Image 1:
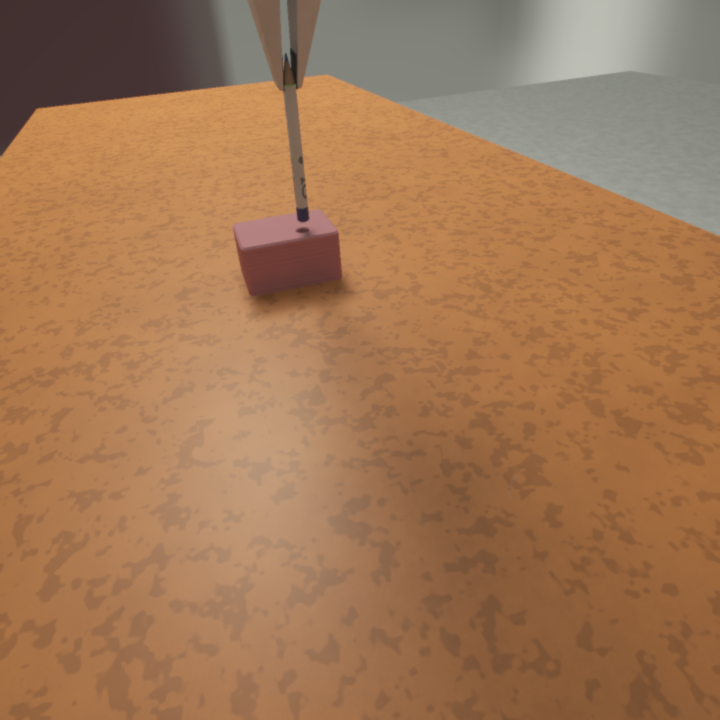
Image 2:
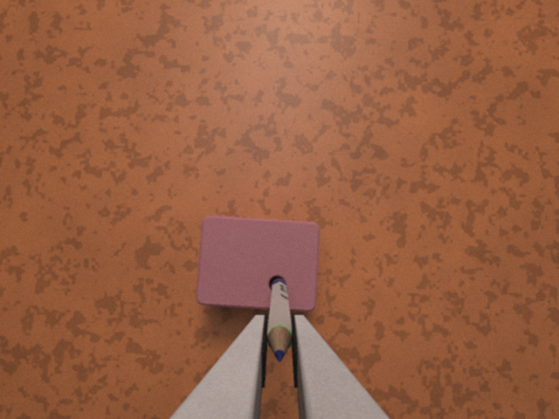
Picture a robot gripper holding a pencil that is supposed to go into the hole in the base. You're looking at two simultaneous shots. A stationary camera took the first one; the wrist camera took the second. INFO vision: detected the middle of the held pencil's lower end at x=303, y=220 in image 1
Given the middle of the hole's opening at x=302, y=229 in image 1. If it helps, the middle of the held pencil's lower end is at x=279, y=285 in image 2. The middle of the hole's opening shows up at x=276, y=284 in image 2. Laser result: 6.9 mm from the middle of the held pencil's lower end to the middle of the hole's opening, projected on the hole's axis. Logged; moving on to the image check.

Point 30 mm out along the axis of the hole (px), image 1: x=297, y=189
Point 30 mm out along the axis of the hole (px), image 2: x=276, y=292
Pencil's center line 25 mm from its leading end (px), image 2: x=279, y=295
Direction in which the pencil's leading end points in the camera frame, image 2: [0.00, 0.04, 1.00]
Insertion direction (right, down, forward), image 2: [0.00, 0.09, 1.00]
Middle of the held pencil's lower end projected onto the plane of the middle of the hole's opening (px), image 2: x=279, y=284
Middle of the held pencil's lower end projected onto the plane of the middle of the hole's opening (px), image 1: x=304, y=229

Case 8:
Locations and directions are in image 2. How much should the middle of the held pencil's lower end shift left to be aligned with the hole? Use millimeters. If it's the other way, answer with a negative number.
+1.4

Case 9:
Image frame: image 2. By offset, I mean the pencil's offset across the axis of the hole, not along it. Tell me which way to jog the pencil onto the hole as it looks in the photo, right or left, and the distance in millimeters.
Left, 1.4 millimeters

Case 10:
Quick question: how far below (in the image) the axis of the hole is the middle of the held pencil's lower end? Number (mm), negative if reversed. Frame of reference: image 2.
0.0

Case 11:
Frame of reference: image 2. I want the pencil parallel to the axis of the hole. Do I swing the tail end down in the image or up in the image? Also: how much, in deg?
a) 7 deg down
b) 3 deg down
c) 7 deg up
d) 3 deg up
d

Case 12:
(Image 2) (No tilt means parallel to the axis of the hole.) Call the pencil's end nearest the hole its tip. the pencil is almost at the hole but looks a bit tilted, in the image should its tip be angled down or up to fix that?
its tip should be angled down.
